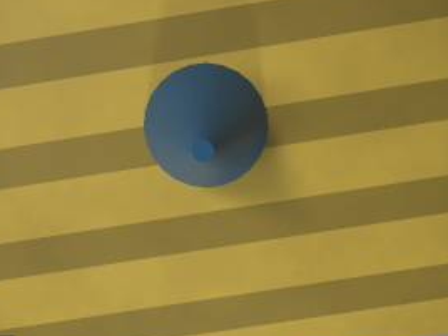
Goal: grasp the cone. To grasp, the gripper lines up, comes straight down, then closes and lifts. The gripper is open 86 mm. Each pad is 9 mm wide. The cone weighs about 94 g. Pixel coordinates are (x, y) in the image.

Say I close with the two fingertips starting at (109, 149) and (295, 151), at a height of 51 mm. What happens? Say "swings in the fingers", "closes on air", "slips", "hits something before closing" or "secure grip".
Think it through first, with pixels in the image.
Way in: clear.
The fingers overlap it by 22 mm from their tips.
Width at the pads: 26 mm
Once gripped, the pads press on it about 25° from head-on.
Weight: about 94 g
Center of mass: (205, 132), 4 mm horizontally from the middle of where it's gripped
The pads can hold that.
Answer: secure grip
